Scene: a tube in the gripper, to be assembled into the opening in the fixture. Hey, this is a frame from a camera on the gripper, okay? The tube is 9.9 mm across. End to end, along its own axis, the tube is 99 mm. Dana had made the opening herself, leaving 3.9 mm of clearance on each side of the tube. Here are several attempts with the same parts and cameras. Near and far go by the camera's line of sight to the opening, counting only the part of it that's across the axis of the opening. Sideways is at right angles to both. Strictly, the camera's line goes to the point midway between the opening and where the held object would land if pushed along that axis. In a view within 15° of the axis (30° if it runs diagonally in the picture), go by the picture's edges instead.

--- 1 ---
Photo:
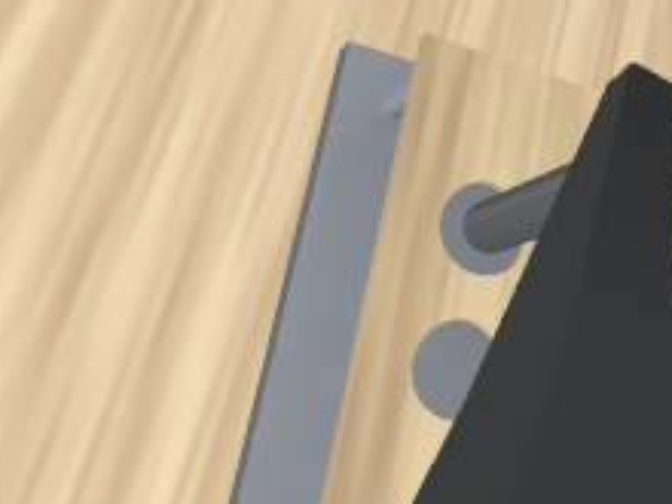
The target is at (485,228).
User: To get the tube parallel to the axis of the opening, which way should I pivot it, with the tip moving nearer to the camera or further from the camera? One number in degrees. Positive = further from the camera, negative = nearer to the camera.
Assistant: 0.0
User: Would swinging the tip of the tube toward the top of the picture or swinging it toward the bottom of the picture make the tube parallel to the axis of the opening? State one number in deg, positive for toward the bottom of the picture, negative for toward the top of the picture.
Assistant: 0.0
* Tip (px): (488,227)
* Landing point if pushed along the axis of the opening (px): (485,228)
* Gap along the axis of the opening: 1 mm

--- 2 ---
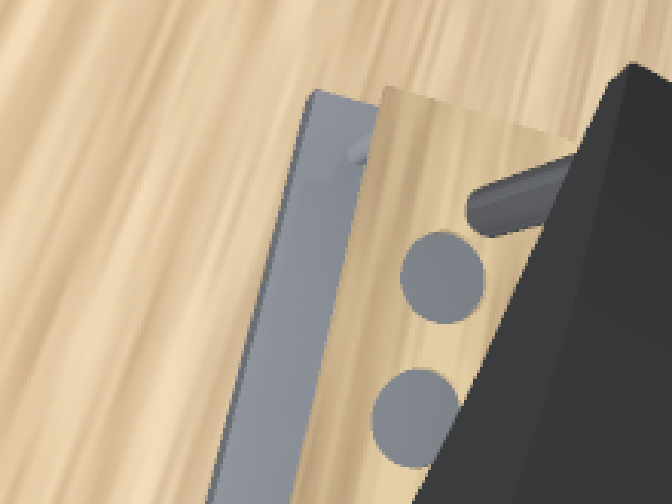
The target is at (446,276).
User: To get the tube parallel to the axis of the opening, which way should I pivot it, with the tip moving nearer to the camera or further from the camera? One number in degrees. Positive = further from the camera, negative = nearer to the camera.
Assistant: -1.6
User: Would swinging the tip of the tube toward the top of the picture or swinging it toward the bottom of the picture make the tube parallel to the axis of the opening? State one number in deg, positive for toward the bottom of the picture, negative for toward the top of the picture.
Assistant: 2.4
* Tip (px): (490,211)
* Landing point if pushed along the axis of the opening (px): (465,222)
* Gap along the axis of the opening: 12 mm

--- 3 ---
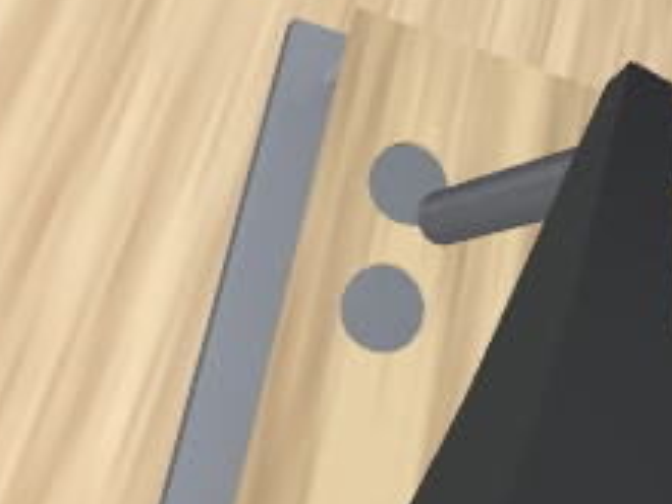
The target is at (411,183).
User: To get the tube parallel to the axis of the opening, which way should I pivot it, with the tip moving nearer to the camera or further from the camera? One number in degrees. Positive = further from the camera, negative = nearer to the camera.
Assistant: 6.4
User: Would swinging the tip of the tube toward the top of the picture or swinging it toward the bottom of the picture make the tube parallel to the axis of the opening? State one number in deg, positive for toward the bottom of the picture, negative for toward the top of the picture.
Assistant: 4.6
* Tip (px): (442,217)
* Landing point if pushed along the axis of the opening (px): (383,243)
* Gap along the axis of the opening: 30 mm

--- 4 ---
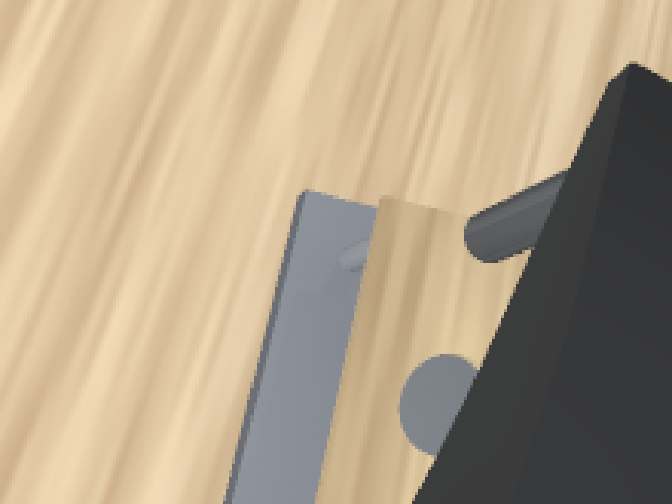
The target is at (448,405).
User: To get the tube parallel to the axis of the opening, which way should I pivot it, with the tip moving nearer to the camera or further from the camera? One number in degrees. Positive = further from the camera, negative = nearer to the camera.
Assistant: -0.3
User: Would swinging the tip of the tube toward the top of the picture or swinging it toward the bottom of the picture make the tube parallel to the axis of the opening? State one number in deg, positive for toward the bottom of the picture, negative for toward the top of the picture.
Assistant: -0.7
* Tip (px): (489,236)
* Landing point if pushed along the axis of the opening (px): (484,238)
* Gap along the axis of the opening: 2 mm

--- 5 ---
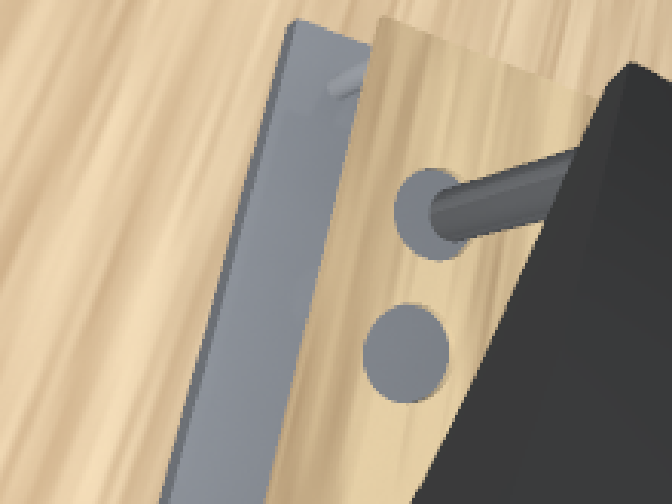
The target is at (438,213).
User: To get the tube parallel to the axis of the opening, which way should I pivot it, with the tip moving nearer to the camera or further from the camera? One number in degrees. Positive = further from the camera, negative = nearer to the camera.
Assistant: 0.0
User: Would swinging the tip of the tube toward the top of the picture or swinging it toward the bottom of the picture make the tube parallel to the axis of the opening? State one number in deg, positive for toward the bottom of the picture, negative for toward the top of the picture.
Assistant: 0.0
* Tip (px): (454,215)
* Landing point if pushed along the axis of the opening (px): (434,220)
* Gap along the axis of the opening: 8 mm

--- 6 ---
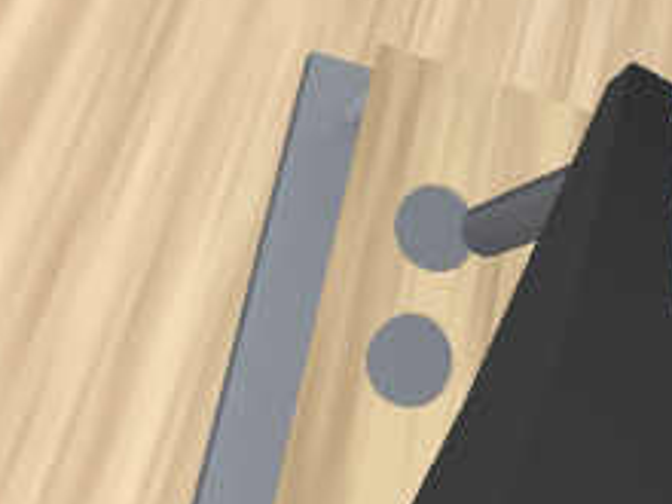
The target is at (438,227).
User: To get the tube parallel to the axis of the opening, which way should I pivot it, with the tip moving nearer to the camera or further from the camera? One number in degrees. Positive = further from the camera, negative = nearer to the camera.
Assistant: 0.3
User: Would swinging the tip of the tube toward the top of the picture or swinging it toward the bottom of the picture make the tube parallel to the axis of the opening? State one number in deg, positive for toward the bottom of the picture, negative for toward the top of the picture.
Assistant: -0.2
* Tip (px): (486,230)
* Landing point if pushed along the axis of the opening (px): (445,246)
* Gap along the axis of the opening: 19 mm

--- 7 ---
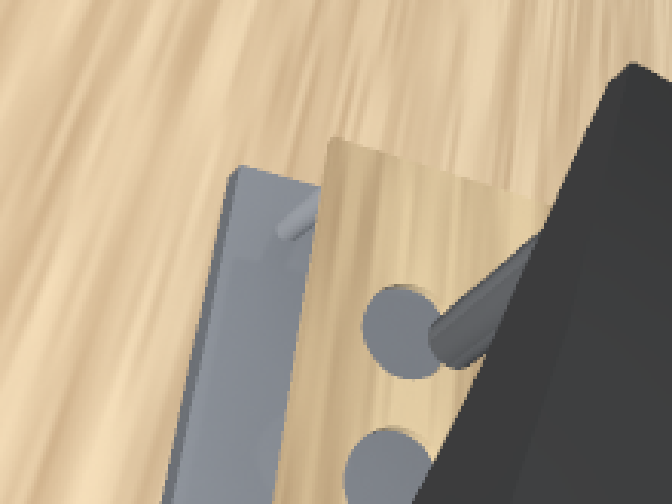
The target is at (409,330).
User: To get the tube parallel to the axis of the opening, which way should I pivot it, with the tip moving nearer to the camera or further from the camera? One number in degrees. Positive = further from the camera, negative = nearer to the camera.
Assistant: 3.1
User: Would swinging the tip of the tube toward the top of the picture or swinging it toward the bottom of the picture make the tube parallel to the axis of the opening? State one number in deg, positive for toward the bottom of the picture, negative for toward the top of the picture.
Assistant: -5.6
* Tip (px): (454,341)
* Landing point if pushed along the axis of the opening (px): (419,361)
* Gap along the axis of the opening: 12 mm

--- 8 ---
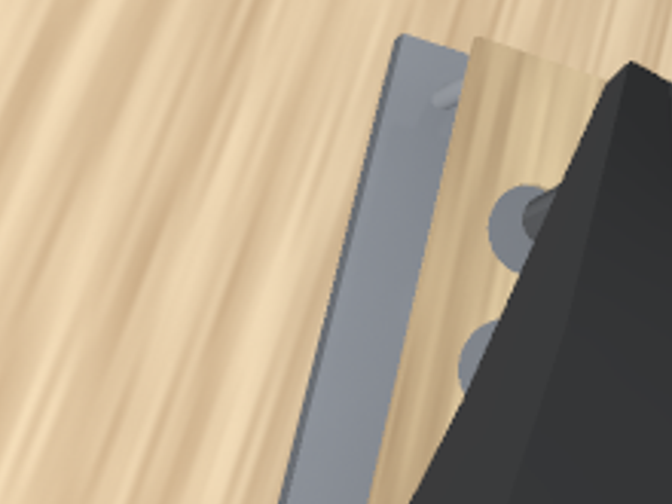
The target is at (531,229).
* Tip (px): (547,220)
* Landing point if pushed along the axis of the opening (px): (543,221)
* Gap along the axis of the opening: 2 mm
